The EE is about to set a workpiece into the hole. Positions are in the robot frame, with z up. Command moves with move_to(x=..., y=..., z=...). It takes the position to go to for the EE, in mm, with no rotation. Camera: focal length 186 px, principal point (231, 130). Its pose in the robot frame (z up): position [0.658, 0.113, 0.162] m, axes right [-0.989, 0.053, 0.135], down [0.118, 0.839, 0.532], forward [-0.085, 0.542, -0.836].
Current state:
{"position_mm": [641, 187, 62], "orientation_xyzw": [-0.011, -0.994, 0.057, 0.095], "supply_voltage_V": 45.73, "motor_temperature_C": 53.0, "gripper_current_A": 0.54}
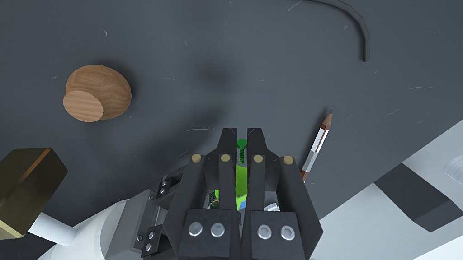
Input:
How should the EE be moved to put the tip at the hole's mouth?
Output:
move_to(x=648, y=196, z=73)
